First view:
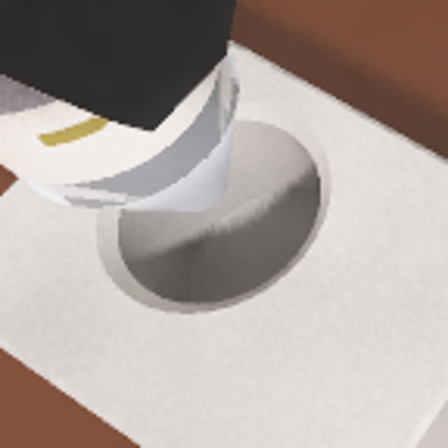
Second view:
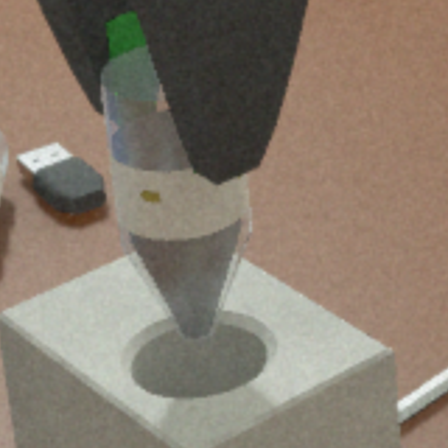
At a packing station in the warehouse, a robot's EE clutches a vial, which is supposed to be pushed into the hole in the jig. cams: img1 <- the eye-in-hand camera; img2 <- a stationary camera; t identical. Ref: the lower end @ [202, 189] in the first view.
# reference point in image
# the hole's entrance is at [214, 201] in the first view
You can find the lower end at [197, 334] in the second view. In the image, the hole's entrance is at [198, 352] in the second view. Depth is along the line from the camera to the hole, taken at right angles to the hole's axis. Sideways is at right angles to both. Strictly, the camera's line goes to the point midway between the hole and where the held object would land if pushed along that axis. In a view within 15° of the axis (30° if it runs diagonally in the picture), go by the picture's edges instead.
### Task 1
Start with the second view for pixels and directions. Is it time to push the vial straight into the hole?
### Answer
Yes. It's lined up and straight, so guide it straight in.
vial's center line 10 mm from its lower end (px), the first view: [169, 152]
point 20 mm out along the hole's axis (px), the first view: [148, 128]
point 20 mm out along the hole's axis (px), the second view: [188, 260]
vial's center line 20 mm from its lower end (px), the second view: [187, 241]
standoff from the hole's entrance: 4 mm
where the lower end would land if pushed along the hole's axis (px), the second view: [199, 352]
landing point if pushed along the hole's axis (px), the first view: [214, 202]
